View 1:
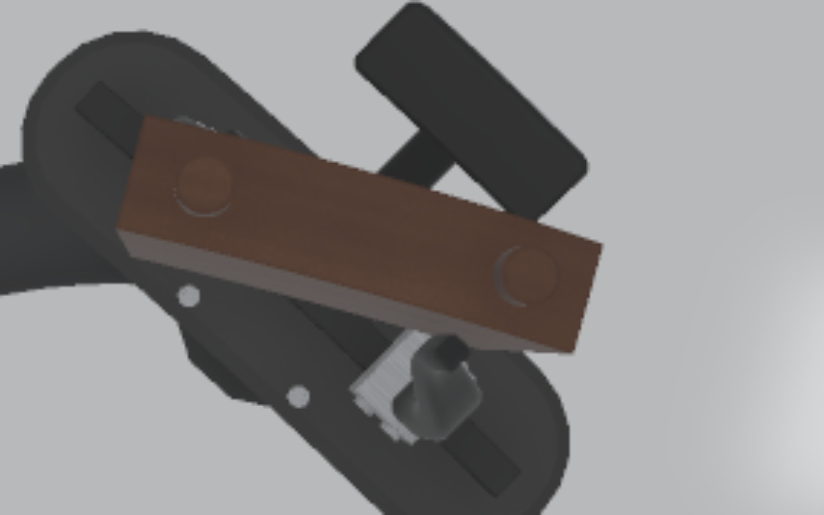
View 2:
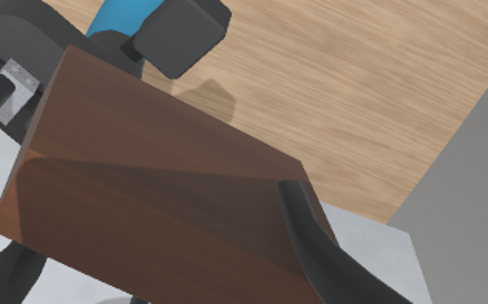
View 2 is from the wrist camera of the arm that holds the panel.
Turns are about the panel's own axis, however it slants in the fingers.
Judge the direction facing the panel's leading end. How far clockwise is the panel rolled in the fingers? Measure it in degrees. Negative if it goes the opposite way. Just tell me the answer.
-29
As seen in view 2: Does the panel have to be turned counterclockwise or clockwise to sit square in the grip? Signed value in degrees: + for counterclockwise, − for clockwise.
29
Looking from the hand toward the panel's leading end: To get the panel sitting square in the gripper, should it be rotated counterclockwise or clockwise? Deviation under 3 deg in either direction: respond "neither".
counterclockwise
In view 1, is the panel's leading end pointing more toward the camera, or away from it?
toward
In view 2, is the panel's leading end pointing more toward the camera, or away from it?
away
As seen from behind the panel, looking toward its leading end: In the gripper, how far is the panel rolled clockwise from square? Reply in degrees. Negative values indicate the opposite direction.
29
